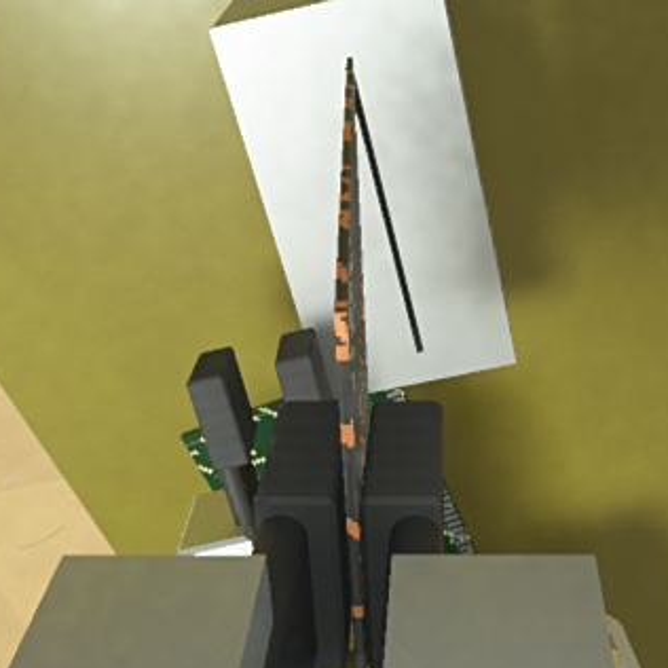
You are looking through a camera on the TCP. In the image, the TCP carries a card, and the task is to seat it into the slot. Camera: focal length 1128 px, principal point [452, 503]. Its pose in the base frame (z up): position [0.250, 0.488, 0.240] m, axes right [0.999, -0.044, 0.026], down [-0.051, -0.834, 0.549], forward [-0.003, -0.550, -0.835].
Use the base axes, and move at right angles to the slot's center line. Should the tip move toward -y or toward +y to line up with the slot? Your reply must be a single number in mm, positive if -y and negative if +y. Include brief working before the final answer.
Move to the right ≈ 4.1 mm, along [0.99, -0.17, 0.00]
Move away from the viewer ≈ 9.5 mm, along [-0.17, -0.99, 0.00]
y: 4.1 × -0.17 + 9.5 × -0.99 = -10.1 mm
Answer: +10.1
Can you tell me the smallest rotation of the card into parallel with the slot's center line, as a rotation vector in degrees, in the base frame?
[1, -2, 0]
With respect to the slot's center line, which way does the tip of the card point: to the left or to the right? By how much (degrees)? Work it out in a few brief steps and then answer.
Tip at [359, 252]
50 mm back along its center line: [358, 414]
If it were straight, that would be at [339, 419]
The difference has a component of 18.8 px to the right
At about 9.25 px/mm, that's 18.8 / 9.25 = 2.0 mm
Its rear end leans asin(2.0 / 50) = 2° that way, so its tip points to the left
Answer: left, 2°
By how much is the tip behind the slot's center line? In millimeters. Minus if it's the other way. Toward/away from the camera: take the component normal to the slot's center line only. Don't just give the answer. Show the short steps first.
Tip at [359, 252], slot at [387, 219]
Gap along the axis ≈ 42.7 mm
Pushed straight in, it lands at [369, 164]
Its miss has a component of 52.2 px toward the viewer
Scale that way ≈ 5.47 px/mm
Offset = 52.2 / 5.47 = 9.5 mm
Answer: -9.5
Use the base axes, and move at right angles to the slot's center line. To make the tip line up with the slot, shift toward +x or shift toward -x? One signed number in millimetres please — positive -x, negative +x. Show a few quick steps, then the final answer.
Move to the right ≈ 4.1 mm, along [0.99, -0.17, 0.00]
Move away from the viewer ≈ 9.5 mm, along [-0.17, -0.99, 0.00]
x: 4.1 × 0.99 + 9.5 × -0.17 = 2.4 mm
Answer: -2.4
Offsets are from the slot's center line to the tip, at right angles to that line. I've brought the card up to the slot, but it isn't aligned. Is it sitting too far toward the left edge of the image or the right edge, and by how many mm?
The left edge, 4.1 mm
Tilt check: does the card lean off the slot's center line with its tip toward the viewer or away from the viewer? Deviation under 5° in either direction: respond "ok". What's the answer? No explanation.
ok
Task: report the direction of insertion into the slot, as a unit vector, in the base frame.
[0.00, 0.00, -1.00]
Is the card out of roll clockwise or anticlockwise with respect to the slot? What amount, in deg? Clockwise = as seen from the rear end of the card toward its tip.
clockwise, 12°
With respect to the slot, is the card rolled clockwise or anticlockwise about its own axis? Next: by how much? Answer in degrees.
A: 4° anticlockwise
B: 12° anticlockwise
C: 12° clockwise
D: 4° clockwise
C
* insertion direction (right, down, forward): [-0.03, -0.55, 0.84]
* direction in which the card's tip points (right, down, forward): [-0.07, -0.54, 0.84]
